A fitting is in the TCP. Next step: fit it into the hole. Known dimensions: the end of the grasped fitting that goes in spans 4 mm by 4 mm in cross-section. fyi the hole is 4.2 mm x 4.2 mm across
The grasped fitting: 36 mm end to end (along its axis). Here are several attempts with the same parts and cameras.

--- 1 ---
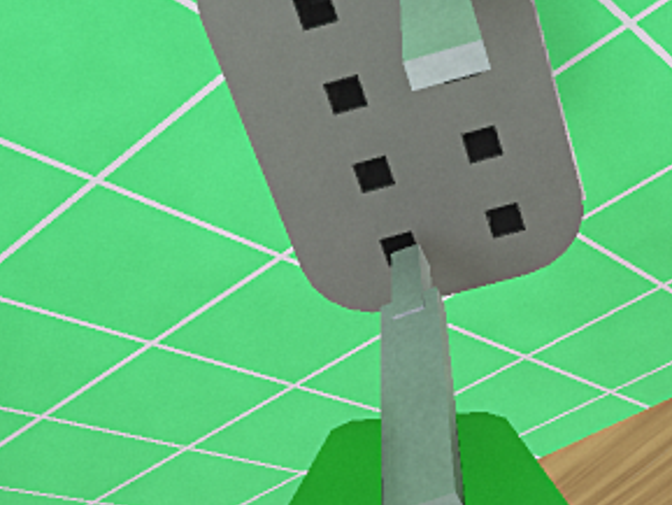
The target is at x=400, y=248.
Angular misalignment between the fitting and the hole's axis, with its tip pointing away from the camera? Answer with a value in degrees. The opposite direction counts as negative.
-1

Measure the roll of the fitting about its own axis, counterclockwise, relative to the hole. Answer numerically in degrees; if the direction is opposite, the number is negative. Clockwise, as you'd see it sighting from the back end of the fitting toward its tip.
6

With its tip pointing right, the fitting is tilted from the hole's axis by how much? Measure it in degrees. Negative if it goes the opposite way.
0

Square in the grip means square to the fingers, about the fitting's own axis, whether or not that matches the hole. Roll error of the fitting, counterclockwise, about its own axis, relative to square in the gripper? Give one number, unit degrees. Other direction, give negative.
20

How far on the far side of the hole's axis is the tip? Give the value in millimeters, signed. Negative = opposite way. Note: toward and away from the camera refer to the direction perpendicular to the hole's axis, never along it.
0

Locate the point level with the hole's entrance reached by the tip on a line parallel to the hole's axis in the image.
x=409, y=246

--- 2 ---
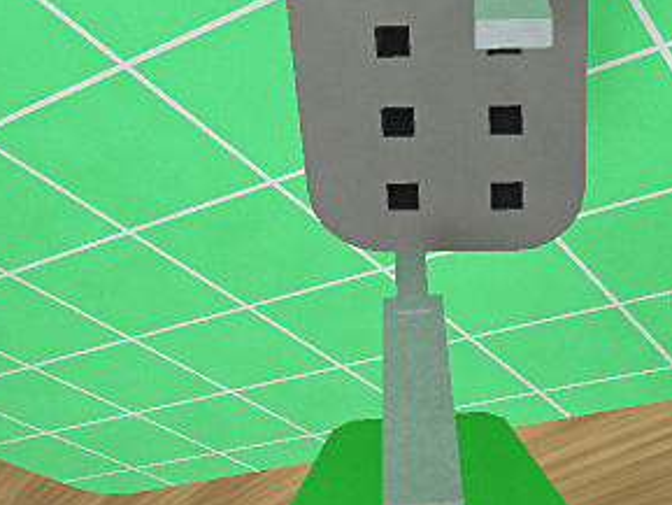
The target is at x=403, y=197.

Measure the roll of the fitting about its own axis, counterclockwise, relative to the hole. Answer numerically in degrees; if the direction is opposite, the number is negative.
-1

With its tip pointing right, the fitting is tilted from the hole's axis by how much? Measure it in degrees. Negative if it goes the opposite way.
-6

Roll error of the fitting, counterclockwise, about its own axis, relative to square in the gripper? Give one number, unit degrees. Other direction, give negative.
0

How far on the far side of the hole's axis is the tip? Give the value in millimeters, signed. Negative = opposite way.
3

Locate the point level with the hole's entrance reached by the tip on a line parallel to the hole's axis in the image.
x=414, y=215

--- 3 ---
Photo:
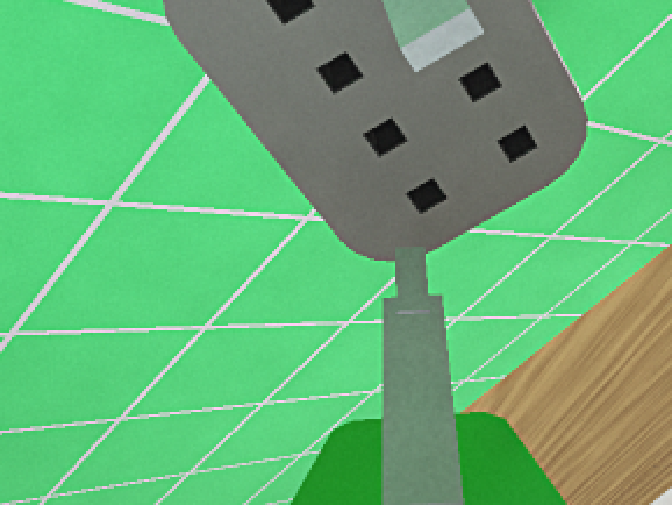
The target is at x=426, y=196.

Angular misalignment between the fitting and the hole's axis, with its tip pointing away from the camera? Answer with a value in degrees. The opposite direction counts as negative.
6

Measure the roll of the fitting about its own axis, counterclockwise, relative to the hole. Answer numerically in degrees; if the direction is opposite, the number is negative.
-27

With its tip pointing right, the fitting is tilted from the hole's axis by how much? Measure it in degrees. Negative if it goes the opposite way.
7

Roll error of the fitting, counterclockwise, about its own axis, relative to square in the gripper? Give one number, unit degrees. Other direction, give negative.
0

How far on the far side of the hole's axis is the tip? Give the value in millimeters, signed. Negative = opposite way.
2

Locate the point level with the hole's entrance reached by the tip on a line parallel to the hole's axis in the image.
x=399, y=217

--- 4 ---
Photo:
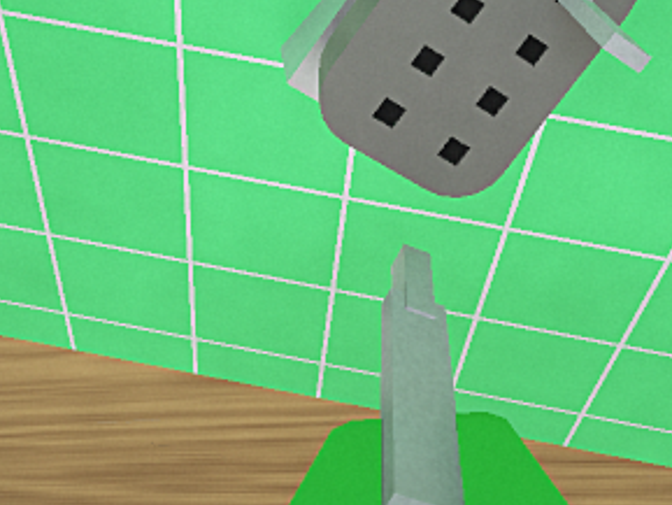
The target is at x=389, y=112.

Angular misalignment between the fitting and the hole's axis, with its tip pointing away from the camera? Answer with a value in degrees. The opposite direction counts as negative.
-2

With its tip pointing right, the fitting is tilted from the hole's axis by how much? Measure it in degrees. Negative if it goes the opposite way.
5

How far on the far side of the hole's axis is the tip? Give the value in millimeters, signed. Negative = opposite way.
1

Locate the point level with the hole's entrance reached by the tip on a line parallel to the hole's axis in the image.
x=385, y=118
